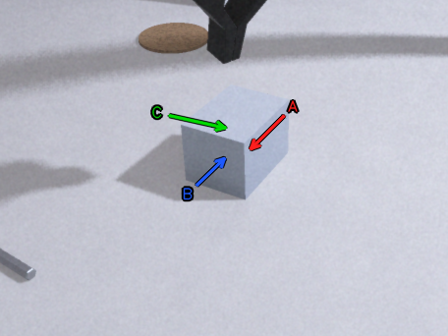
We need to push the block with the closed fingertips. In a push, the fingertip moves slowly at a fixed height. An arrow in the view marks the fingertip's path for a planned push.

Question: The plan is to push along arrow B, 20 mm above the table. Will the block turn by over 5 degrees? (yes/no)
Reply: no
